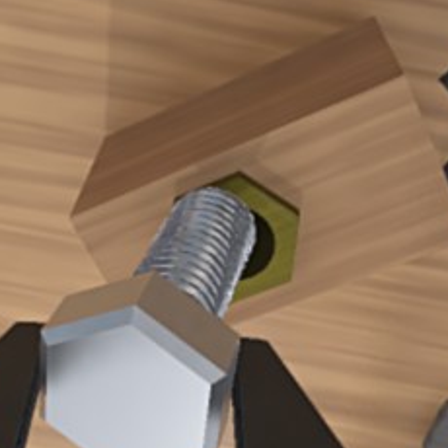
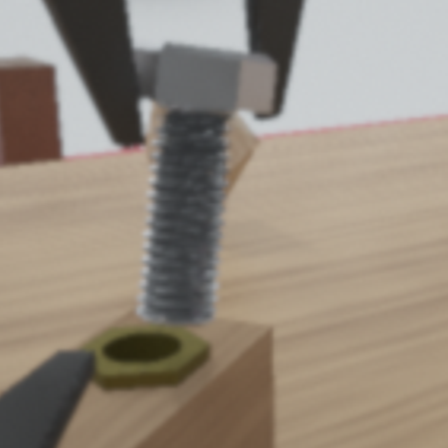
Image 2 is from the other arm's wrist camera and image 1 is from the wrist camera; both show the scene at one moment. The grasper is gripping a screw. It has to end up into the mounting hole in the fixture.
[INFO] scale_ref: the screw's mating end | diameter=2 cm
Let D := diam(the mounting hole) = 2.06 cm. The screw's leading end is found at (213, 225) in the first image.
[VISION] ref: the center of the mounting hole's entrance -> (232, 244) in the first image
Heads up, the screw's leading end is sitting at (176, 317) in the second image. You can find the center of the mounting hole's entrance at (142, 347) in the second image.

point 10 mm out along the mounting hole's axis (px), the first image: (231, 263)
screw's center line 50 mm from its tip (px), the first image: (152, 348)
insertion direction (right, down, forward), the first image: [0.11, -0.43, 0.90]
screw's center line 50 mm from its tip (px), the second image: (194, 116)
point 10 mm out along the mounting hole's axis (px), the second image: (140, 311)
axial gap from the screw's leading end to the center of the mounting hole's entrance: 10.0 mm
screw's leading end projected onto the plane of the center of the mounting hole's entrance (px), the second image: (178, 354)
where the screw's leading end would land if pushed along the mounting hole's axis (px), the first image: (215, 206)
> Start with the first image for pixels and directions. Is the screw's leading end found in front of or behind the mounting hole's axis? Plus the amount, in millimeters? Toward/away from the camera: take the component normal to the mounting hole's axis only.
in front, 9.6 mm
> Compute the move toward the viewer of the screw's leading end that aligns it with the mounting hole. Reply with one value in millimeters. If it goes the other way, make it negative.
-9.6
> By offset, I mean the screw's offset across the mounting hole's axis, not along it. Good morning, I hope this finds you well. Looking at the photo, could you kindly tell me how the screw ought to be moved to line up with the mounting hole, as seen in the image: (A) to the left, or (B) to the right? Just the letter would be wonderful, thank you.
B
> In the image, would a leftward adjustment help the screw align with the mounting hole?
No
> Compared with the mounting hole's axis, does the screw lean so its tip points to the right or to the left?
right
